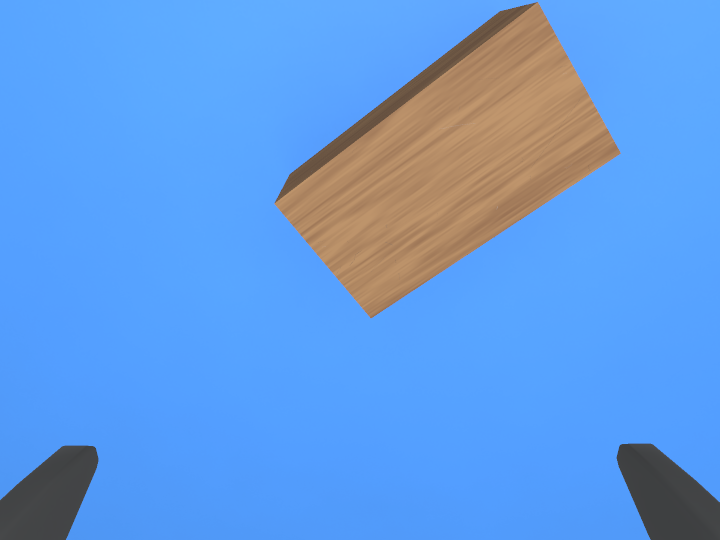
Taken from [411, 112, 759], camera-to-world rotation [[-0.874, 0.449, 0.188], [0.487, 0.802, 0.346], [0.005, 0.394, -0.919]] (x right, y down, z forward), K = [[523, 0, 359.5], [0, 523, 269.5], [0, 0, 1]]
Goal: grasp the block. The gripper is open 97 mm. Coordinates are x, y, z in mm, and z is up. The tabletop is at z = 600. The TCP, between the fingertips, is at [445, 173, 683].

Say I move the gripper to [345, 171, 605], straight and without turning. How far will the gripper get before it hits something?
About 82 mm
